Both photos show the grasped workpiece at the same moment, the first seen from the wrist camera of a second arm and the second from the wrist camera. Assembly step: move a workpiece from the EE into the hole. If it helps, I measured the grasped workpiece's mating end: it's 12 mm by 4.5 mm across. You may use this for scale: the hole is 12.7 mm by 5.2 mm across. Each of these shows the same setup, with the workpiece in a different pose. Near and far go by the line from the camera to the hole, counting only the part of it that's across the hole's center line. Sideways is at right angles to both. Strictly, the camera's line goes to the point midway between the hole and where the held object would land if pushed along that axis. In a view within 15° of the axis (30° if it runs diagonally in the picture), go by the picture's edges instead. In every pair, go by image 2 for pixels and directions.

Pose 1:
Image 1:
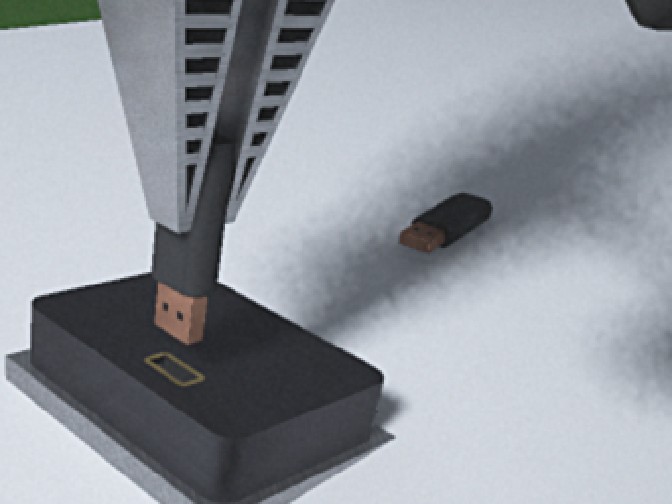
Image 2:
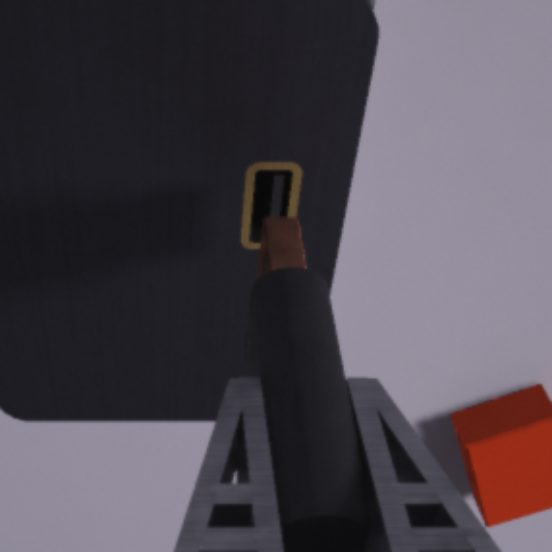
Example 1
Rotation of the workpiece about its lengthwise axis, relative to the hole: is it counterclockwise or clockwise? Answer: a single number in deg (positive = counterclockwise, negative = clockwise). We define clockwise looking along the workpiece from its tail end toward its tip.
0
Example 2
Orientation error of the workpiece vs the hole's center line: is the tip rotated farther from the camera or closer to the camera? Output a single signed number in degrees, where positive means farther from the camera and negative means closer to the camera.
0
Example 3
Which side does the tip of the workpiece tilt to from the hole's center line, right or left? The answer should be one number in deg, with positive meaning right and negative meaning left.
0
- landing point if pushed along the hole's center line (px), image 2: (270, 207)

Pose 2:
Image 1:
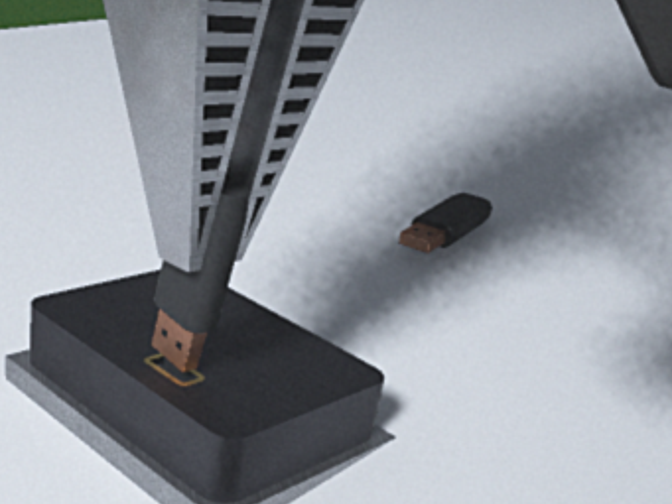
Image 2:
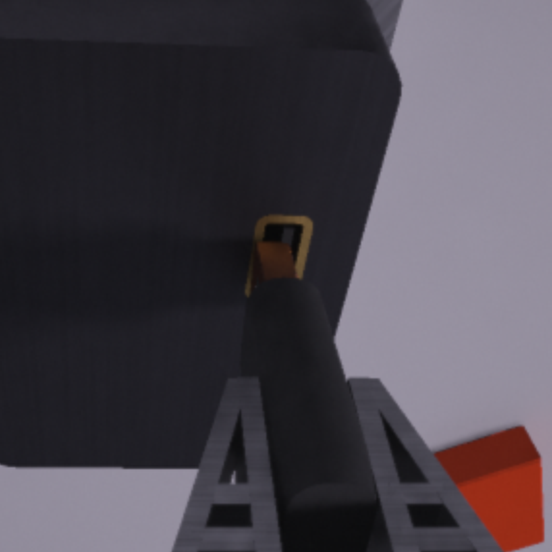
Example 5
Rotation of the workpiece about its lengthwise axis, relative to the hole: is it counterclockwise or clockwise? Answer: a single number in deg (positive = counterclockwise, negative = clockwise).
+1
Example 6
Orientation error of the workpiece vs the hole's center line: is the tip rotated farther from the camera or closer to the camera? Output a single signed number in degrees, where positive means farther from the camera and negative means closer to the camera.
+9
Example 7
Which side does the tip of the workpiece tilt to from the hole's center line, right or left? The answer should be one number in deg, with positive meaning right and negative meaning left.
-2
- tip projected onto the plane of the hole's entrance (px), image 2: (265, 270)

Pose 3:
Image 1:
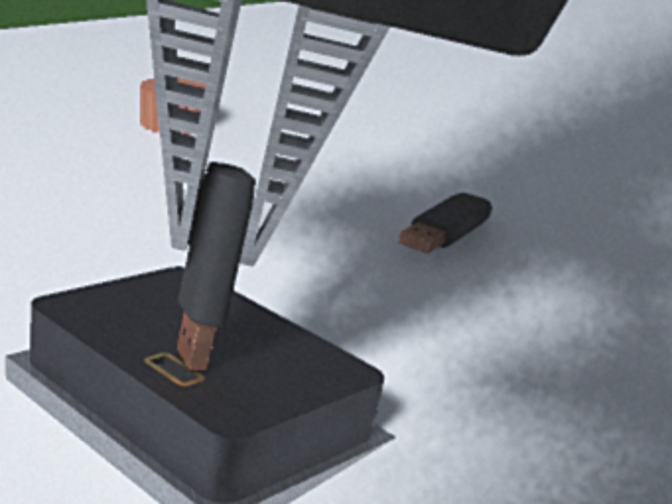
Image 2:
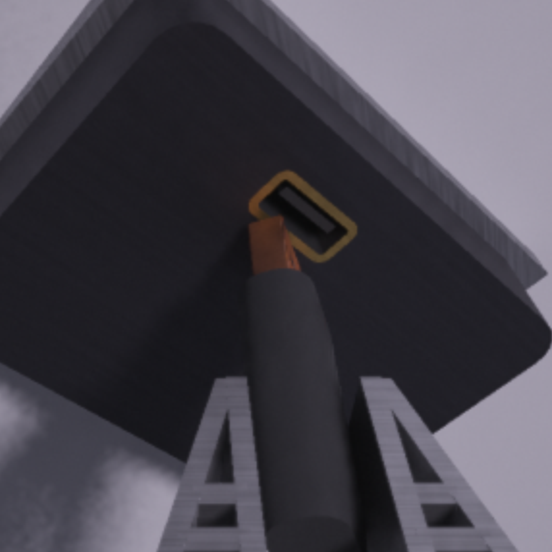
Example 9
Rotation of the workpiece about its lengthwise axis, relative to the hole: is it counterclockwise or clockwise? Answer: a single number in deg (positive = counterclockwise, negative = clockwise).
-27
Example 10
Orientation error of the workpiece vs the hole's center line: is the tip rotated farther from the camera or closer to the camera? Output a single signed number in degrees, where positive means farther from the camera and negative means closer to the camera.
-4
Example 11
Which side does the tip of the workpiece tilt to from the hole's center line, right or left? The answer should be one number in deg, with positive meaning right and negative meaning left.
+6
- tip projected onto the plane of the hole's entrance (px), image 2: (275, 248)
